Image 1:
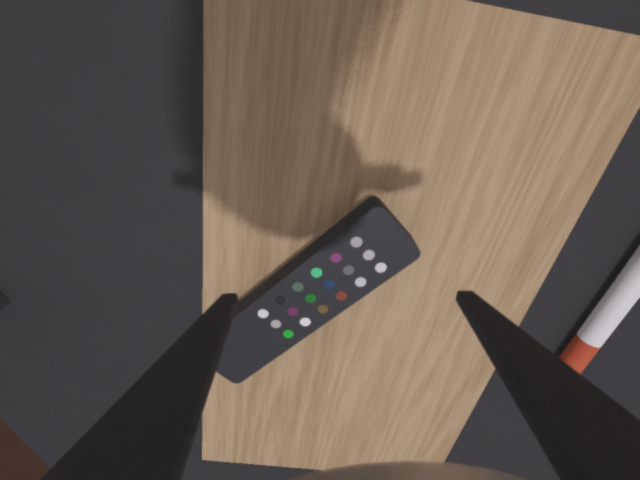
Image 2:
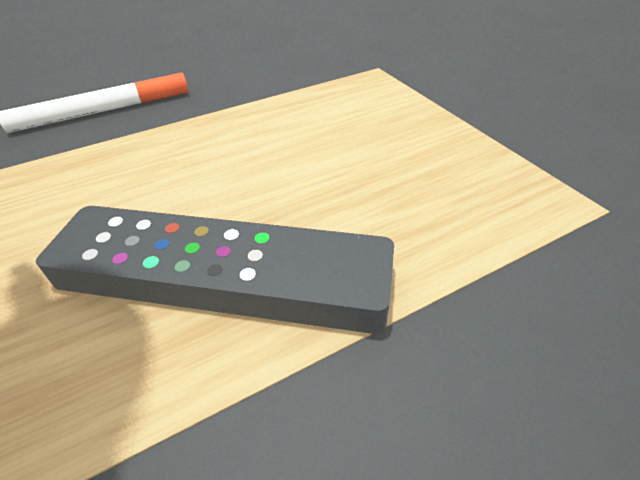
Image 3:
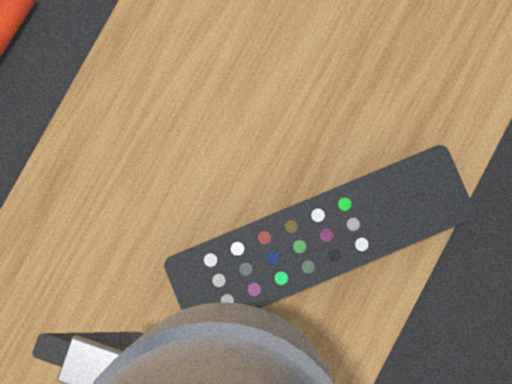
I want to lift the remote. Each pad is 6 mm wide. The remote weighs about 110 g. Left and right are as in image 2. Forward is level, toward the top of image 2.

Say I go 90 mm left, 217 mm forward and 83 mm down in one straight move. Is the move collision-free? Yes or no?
Yes
